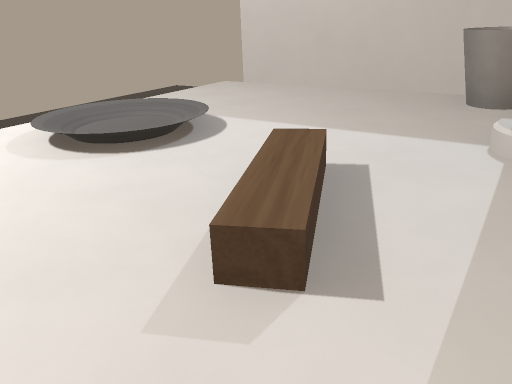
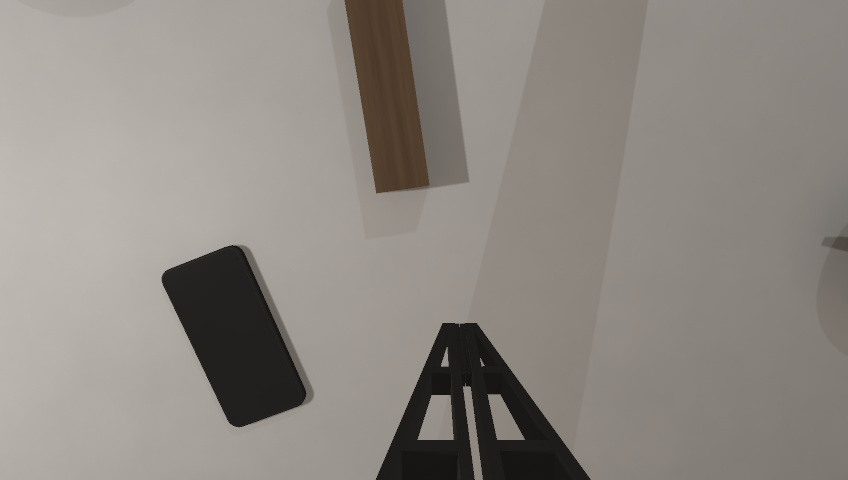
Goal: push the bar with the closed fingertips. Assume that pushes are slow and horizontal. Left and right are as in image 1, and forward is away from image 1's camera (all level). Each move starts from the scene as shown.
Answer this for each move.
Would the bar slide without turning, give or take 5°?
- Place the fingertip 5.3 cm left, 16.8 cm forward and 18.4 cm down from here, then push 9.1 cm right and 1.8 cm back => No
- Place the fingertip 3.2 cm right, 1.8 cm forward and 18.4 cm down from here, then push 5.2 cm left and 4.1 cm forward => No
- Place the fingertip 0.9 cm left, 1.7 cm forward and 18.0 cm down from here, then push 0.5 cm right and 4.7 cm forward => Yes
